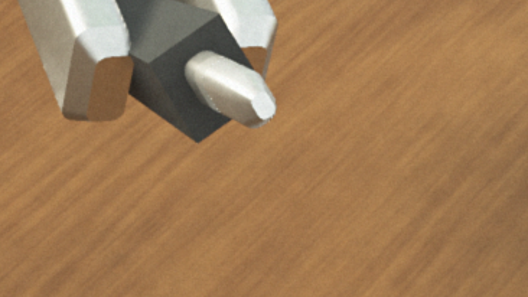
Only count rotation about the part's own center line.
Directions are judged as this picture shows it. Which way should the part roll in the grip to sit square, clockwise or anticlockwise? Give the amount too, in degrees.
Clockwise, 31°
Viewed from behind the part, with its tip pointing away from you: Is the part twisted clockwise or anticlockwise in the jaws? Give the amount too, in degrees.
Clockwise, 31°
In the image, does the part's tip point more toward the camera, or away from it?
Toward
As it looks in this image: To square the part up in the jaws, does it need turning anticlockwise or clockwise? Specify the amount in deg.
Clockwise, 31°
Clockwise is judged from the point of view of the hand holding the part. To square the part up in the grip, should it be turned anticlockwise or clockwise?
Anticlockwise
